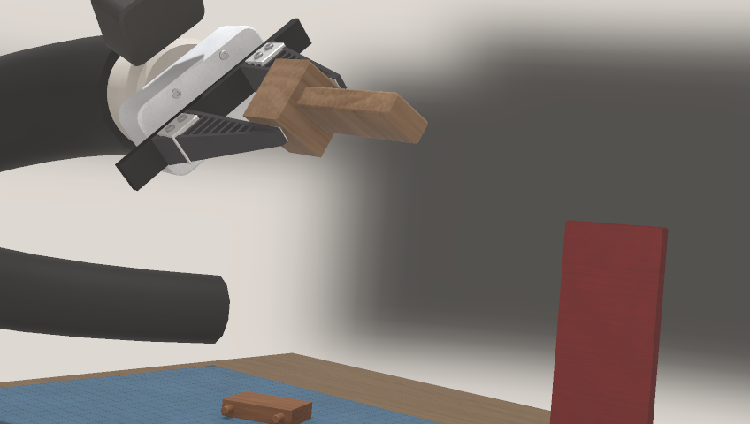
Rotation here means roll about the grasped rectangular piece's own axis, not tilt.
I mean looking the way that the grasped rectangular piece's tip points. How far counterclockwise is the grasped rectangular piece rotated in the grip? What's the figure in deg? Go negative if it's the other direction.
-20
